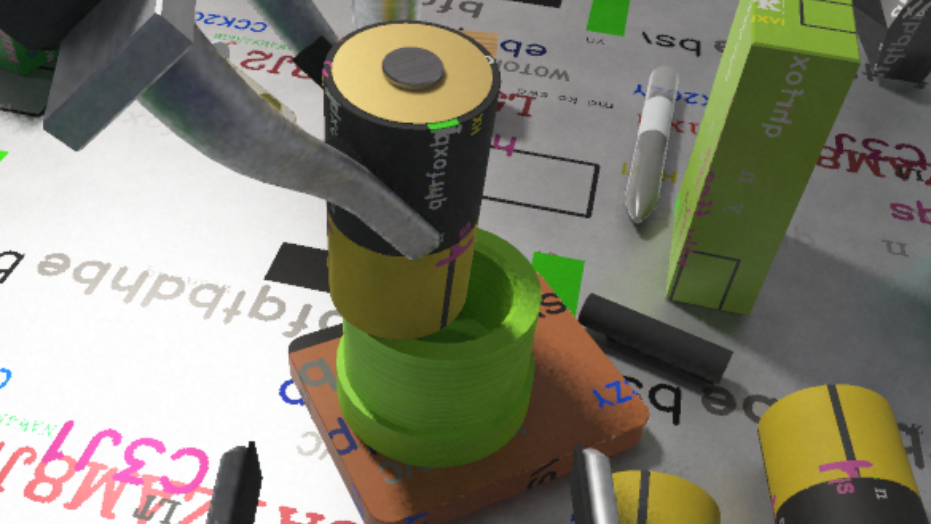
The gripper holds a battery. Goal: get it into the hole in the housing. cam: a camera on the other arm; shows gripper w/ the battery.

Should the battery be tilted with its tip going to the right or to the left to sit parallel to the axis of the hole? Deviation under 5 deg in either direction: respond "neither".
neither
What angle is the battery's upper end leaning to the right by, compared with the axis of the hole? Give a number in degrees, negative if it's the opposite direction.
1
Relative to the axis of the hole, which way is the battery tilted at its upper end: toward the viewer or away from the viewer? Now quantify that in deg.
Toward, 6 deg
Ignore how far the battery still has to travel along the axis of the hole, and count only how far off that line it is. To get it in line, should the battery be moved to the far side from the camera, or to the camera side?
To the far side from the camera, 3 mm.
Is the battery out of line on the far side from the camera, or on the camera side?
On the camera side, 3 mm.
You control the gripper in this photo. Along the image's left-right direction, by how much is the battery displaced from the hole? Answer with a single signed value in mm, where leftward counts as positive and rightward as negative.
+11 mm
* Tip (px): [398, 285]
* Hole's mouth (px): [441, 285]
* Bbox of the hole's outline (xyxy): [369, 238, 513, 338]
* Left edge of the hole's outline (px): [369, 281]
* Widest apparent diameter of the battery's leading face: 138 px
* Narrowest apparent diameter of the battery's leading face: 104 px
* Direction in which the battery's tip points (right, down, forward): [-0.07, 0.60, 0.80]
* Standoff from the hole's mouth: 2 mm
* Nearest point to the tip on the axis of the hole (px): [442, 280]
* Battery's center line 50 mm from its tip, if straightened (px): [404, 103]
